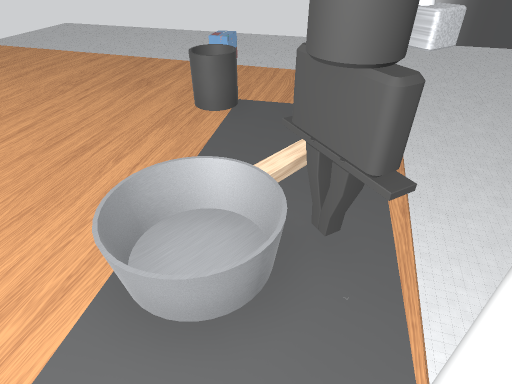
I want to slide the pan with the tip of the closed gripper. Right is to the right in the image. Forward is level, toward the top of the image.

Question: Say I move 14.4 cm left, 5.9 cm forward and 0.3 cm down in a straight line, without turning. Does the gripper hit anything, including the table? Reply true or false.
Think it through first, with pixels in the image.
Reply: Path of the gripper's tip: (325, 226) to (173, 189)
Height above the table: 2.2 cm to 1.9 cm
After 3.3 cm, a finger hits the pan at (275, 180).
Answer: true
